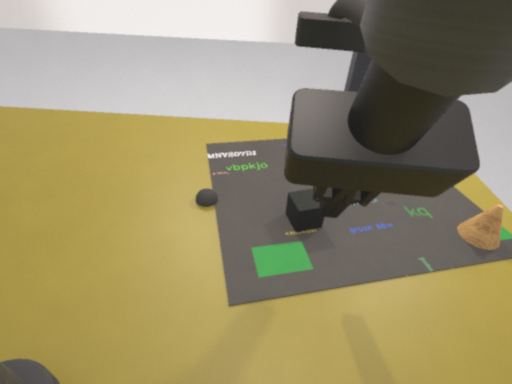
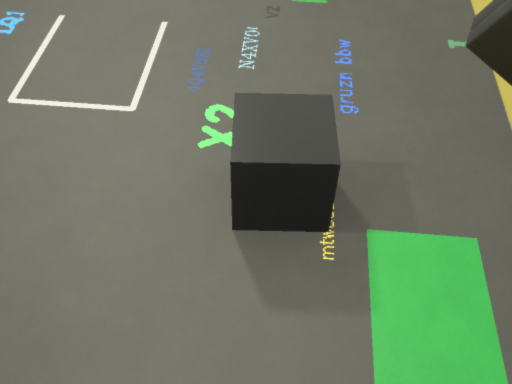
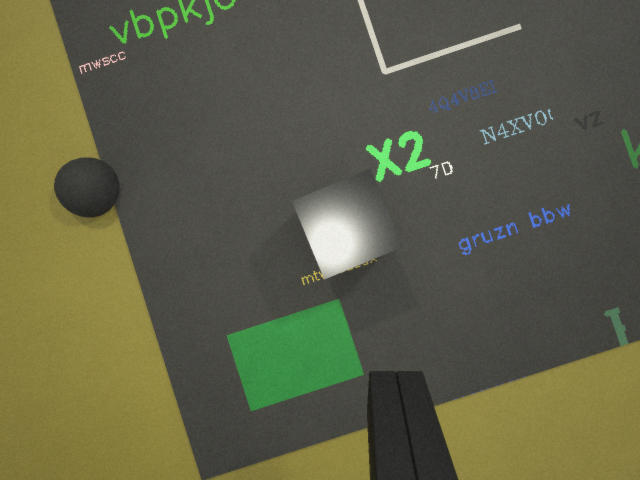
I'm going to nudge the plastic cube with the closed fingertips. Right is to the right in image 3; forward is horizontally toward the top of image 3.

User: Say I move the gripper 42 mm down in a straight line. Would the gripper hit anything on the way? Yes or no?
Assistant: No
